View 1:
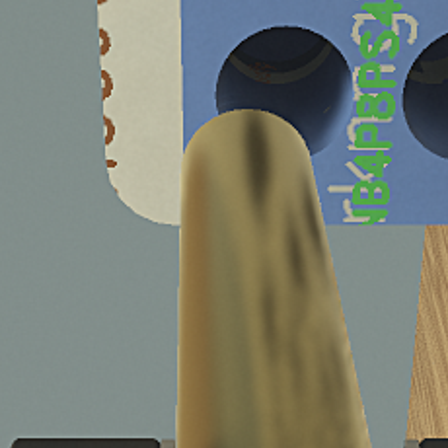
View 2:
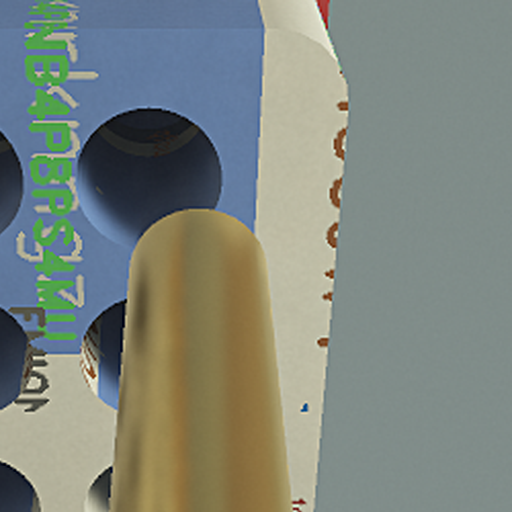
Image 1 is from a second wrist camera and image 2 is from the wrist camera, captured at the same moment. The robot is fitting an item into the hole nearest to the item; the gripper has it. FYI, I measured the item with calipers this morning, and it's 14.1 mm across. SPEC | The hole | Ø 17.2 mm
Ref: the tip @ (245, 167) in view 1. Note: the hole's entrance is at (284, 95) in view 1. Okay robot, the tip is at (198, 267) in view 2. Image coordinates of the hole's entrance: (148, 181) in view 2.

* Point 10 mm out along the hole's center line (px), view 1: (287, 122)
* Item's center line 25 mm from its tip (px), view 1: (255, 266)
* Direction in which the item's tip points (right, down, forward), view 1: [-0.03, -0.53, 0.85]
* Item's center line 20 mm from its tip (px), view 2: (199, 360)
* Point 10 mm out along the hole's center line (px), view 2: (148, 214)
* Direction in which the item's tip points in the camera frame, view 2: [0.03, -0.59, 0.81]
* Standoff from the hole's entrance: 24 mm
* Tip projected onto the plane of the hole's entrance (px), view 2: (191, 180)
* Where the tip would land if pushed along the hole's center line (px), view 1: (244, 96)

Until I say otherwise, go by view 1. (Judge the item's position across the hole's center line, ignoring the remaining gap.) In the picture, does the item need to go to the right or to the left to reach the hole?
It needs to go to the right.
